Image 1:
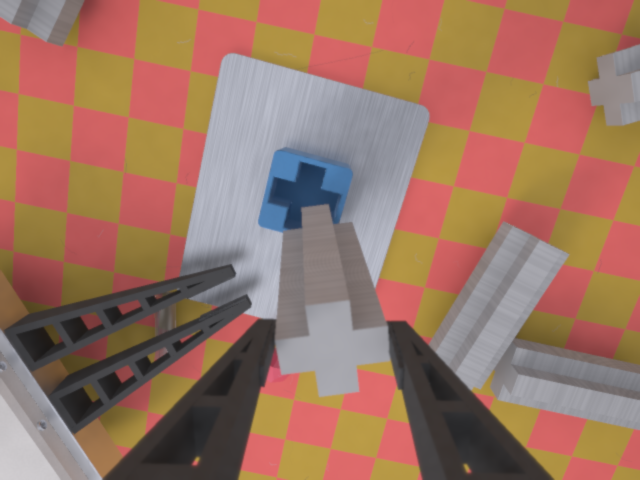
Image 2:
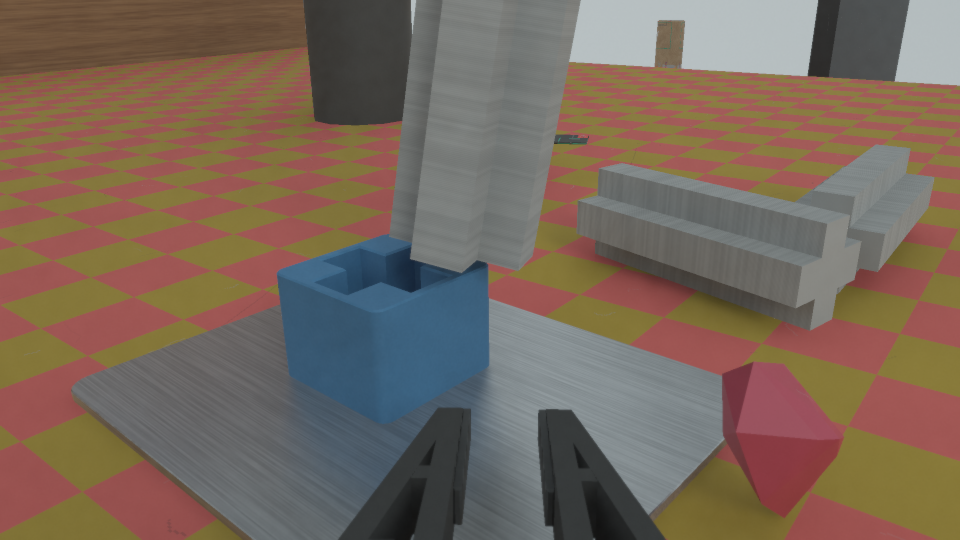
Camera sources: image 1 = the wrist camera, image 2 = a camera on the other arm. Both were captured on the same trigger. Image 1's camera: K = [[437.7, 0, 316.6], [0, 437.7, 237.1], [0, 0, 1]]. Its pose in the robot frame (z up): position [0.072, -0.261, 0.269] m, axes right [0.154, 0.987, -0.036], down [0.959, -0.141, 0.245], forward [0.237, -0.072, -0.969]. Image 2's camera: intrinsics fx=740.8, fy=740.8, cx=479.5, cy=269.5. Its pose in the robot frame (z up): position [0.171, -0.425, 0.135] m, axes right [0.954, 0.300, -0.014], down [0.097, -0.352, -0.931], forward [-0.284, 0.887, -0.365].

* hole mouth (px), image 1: (304, 198)
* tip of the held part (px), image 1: (319, 238)
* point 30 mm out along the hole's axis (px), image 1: (299, 211)
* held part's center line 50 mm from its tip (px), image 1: (326, 294)
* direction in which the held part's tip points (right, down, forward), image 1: [-0.04, -0.38, 0.92]
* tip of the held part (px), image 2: (461, 246)
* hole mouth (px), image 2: (383, 267)
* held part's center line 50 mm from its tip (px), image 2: (496, 17)
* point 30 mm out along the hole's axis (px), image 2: (374, 138)
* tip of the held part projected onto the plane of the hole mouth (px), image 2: (461, 268)
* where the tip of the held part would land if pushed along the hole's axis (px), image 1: (319, 235)
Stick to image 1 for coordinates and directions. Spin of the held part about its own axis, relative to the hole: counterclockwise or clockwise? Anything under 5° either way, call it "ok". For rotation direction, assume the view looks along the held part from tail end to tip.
counterclockwise
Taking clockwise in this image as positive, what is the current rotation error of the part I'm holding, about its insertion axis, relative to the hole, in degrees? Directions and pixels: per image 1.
-22°
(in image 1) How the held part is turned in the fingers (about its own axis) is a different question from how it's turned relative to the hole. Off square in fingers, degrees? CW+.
-7°
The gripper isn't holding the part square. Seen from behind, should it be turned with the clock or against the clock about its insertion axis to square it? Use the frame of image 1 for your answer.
It should be turned with the clock.
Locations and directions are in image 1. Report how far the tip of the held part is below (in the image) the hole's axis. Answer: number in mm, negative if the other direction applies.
17.1
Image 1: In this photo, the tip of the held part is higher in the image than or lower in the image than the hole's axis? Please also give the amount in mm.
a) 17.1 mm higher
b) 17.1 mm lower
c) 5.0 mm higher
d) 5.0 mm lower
b
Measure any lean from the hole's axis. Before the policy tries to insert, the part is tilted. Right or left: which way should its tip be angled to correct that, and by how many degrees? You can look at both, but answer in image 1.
Right, 5 degrees
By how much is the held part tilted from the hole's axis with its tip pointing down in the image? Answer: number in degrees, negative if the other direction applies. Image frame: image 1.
-8
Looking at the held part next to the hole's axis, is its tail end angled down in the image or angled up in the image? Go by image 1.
down
